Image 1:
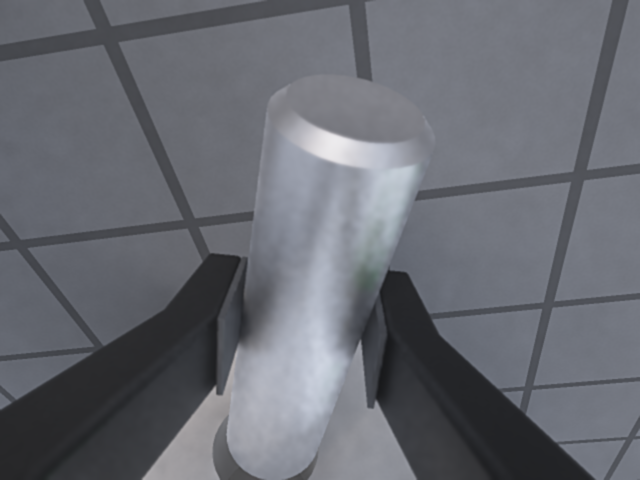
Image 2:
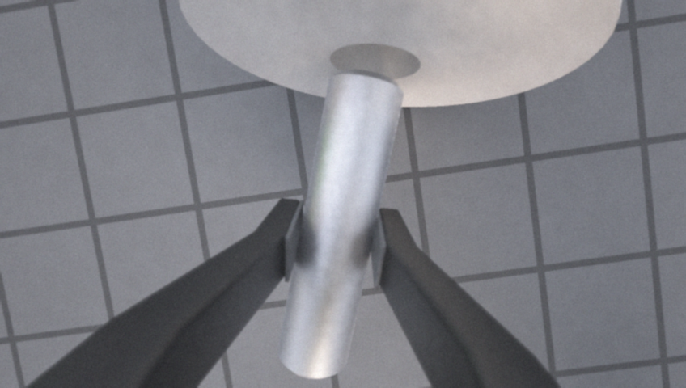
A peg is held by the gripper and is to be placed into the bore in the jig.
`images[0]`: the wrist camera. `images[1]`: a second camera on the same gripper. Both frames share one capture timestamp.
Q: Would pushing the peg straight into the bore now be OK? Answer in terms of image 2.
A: No. Tilt the peg's rear end 6° to the right, pivoting on its tip. Shift the peg 1.5 mm to the right. Then guide it straight in.
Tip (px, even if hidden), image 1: (272, 437)
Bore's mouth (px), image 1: (266, 446)
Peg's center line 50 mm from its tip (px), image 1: (309, 291)
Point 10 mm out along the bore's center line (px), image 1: (266, 426)
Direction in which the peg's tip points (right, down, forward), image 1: [-0.19, 0.74, 0.65]
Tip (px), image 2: (367, 81)
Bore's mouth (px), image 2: (374, 64)
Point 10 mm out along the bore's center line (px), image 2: (371, 100)
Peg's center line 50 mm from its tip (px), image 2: (333, 252)
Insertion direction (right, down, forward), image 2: [0.10, -0.99, -0.06]
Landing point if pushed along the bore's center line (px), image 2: (369, 63)
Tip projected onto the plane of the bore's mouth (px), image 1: (272, 446)
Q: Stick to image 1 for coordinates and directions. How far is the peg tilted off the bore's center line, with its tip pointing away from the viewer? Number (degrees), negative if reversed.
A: -1
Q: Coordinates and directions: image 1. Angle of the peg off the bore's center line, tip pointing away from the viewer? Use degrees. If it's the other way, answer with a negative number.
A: -1
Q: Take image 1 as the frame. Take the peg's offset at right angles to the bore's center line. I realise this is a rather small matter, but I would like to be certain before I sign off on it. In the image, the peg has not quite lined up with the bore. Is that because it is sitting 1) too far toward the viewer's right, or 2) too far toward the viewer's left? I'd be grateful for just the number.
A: 1
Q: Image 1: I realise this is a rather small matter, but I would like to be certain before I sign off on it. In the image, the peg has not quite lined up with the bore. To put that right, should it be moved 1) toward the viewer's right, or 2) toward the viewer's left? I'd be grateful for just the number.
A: 2
